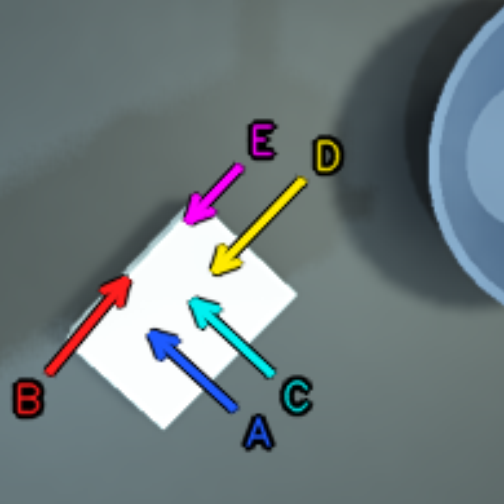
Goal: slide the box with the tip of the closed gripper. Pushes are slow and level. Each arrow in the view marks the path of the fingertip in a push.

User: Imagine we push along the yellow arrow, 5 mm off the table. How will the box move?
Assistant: It slides along with almost no turn.
